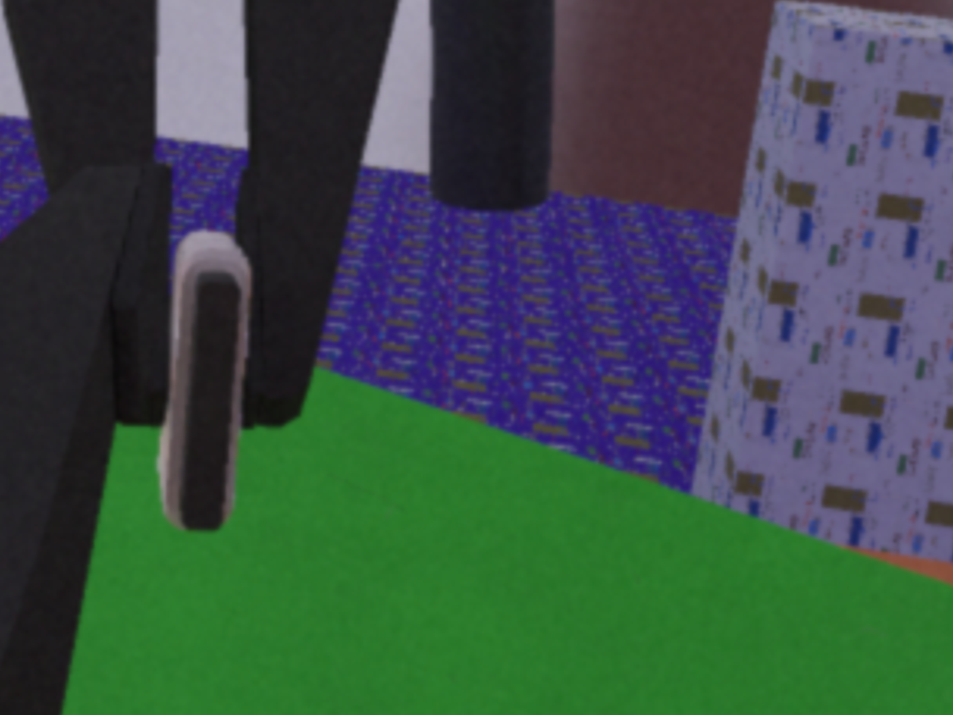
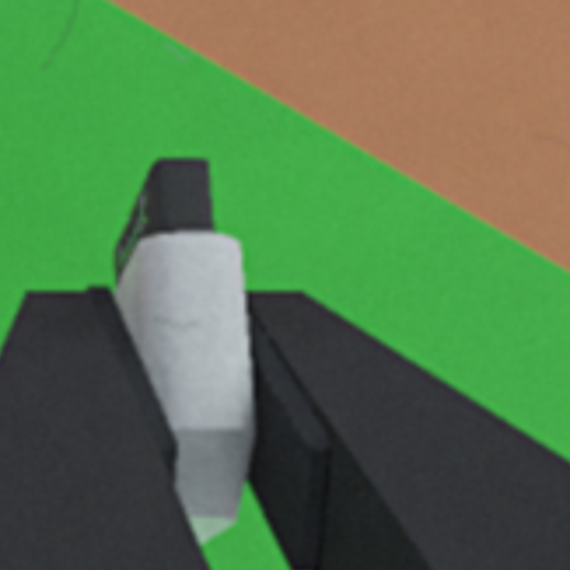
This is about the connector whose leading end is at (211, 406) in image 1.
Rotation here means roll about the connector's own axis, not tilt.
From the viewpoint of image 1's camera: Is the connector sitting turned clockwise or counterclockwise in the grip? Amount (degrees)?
clockwise, 2°

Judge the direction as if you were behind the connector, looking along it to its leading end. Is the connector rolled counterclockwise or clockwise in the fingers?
counterclockwise

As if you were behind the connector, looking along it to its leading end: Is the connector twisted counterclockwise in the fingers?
yes
